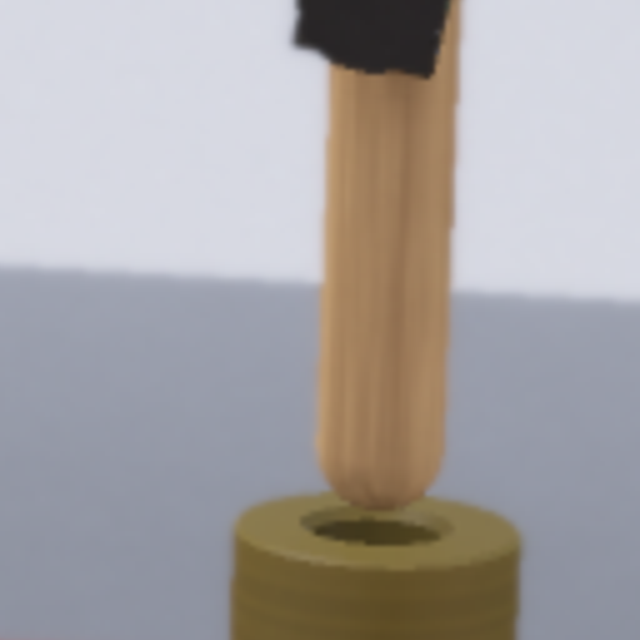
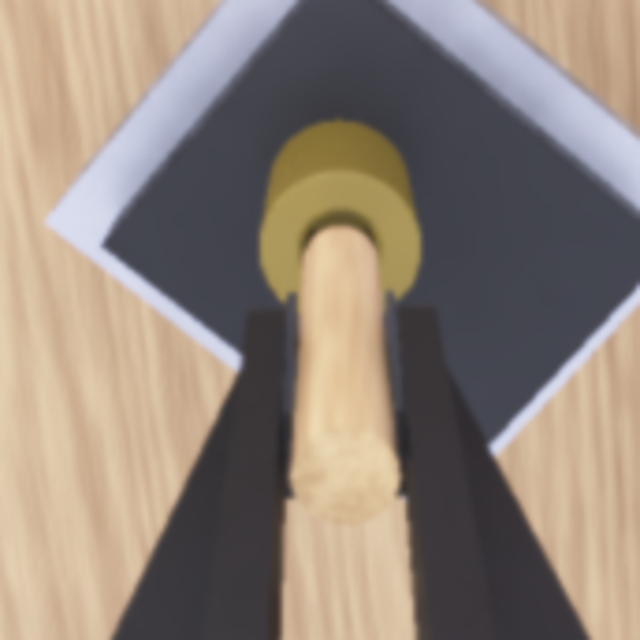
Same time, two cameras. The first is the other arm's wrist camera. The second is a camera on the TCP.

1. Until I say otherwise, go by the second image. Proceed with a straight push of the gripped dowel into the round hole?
Yes. It's lined up and straight, so slide it straight in.
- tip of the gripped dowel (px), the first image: [377, 508]
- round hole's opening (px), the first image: [377, 525]
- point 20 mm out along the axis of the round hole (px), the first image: [387, 248]
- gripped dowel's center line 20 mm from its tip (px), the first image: [388, 231]
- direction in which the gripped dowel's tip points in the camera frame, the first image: [-0.01, 0.98, 0.19]
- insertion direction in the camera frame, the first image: [-0.01, 0.98, 0.19]
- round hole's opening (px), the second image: [340, 249]
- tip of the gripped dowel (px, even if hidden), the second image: [340, 252]
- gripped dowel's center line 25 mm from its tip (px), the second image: [341, 322]
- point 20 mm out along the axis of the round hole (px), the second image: [341, 303]
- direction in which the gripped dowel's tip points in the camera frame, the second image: [0.02, -0.22, 0.98]
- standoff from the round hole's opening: 1.2 mm
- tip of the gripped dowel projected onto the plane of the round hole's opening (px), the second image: [340, 249]
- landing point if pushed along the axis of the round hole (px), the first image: [377, 525]
